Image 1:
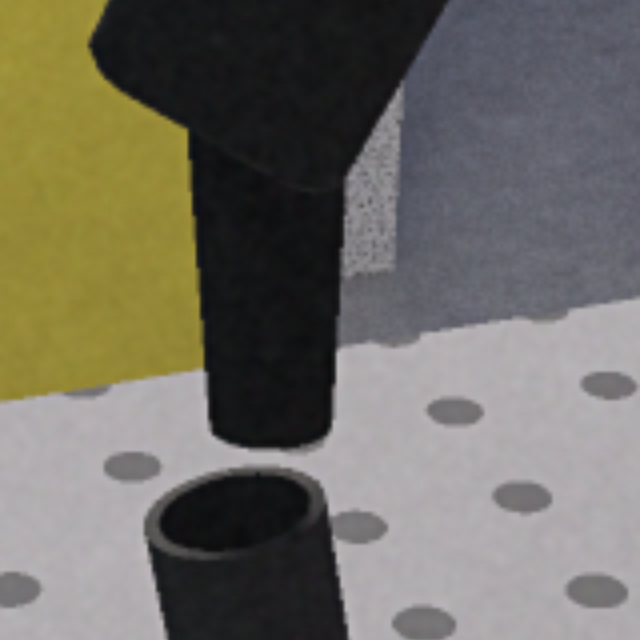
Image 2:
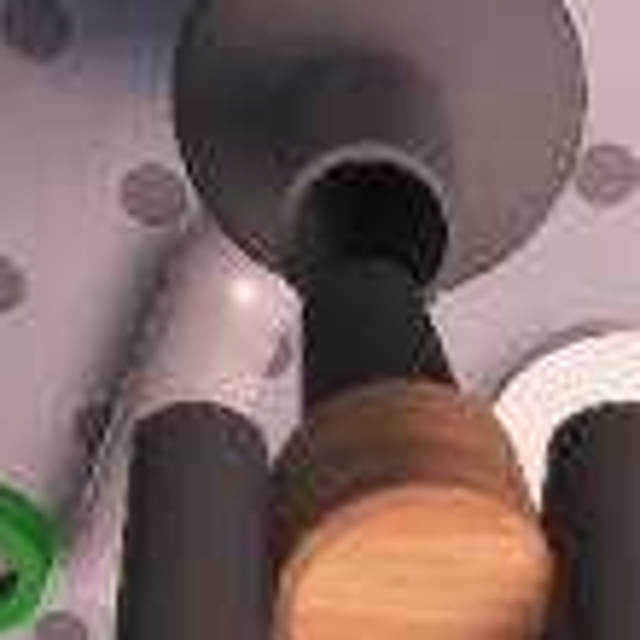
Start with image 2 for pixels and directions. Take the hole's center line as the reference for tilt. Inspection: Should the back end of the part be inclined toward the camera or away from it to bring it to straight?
The back end should be inclined 7° toward the camera.

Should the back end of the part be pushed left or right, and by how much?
Left, 6°

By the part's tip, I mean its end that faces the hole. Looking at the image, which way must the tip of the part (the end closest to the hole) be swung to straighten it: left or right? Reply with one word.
right

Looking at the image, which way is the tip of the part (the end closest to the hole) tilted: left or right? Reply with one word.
left

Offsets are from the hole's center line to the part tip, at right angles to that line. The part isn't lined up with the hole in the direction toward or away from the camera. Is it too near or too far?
Too far

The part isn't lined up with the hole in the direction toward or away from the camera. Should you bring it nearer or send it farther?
Nearer

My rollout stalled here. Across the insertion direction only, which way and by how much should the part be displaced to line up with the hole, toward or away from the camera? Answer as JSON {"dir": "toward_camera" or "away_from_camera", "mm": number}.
{"dir": "toward_camera", "mm": 5}
